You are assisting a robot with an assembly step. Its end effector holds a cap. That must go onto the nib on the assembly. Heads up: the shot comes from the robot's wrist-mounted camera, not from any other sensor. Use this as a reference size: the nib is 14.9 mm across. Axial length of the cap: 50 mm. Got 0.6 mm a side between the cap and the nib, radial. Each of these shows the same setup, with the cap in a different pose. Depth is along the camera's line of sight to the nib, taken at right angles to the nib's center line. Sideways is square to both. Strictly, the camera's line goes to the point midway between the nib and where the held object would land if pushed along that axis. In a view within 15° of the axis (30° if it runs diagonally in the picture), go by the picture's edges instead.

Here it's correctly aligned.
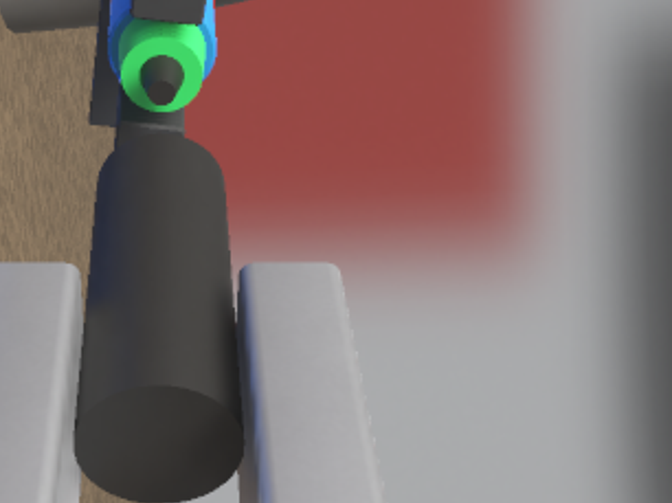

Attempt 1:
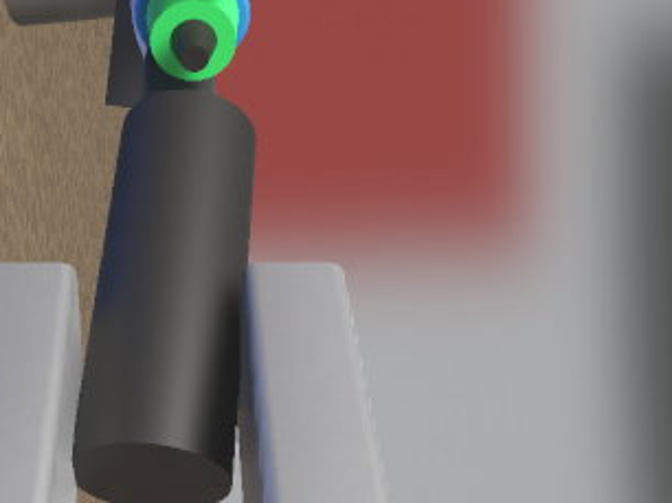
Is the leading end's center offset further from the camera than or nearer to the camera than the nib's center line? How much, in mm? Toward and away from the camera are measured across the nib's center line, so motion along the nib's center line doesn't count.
Nearer, 1.2 mm

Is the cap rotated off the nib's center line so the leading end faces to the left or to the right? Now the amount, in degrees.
Right, 6°
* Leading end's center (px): [189, 135]
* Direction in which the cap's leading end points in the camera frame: [0.10, -0.84, 0.54]

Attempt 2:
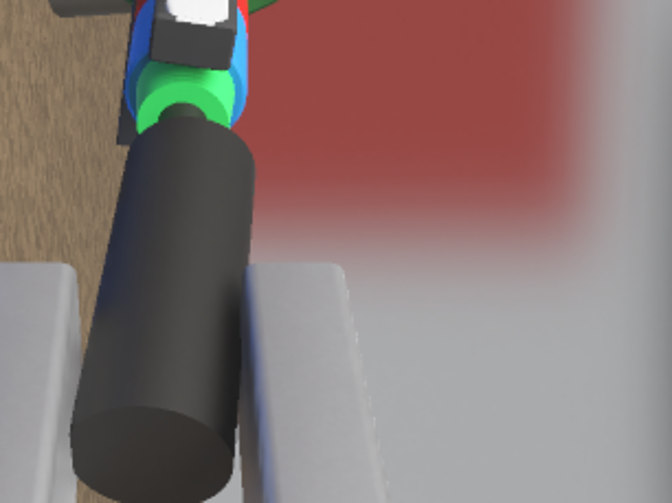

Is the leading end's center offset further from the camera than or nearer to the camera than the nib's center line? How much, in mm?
Further, 0.2 mm

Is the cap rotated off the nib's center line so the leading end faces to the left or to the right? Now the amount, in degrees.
Right, 3°
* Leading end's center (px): [190, 169]
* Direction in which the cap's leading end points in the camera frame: [0.10, -0.71, 0.69]

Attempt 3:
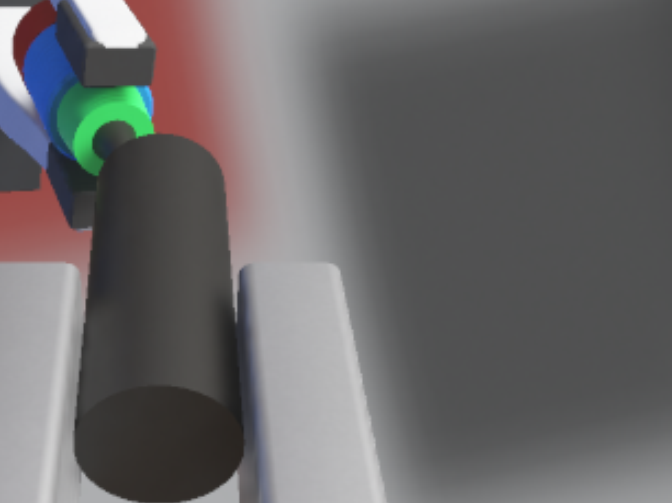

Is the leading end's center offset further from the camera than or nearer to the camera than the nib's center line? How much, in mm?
Nearer, 5.2 mm

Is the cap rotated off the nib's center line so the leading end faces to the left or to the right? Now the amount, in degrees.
Right, 16°
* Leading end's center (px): [160, 188]
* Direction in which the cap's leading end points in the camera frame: [0.00, -0.63, 0.77]

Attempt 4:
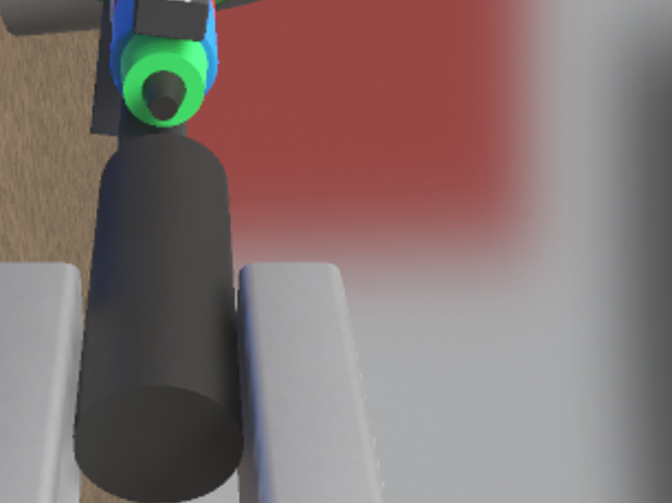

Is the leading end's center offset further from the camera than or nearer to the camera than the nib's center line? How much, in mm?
Nearer, 2.7 mm

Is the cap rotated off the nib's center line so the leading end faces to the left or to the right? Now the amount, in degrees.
Right, 1°
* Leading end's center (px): [164, 188]
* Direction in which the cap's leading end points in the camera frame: [0.01, -0.63, 0.77]

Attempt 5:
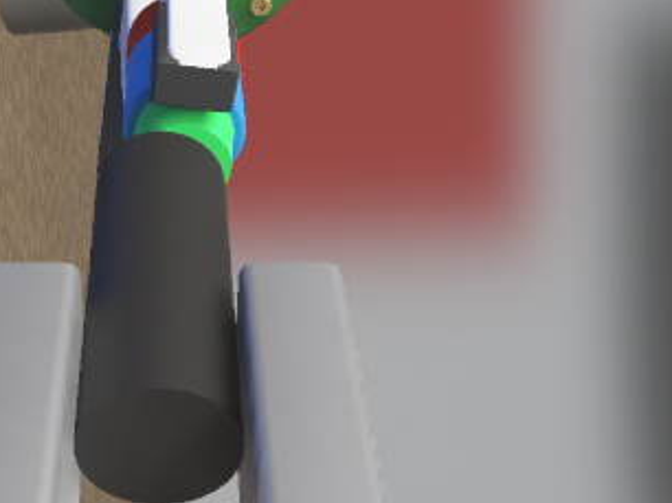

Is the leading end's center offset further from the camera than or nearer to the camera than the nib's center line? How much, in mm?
Nearer, 1.1 mm

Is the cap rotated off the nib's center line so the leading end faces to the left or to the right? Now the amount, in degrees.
0°
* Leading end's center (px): [160, 185]
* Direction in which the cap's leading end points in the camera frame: [0.00, -0.64, 0.76]

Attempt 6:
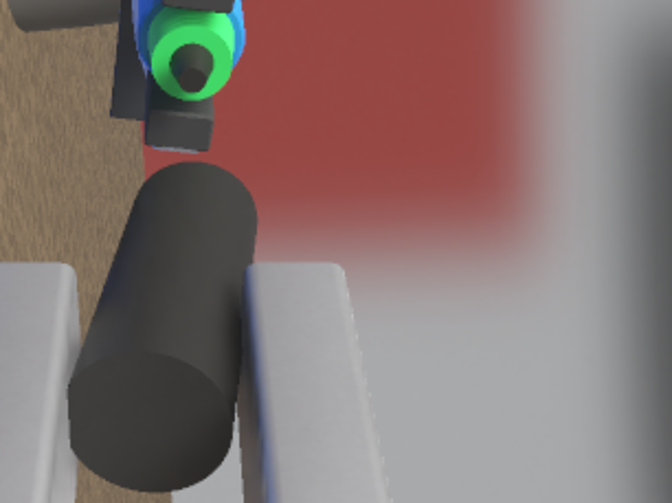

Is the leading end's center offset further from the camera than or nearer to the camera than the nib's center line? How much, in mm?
Further, 5.6 mm

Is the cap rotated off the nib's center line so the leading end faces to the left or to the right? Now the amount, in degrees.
Right, 7°
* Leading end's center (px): [194, 219]
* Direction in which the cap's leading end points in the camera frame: [0.12, -0.50, 0.86]
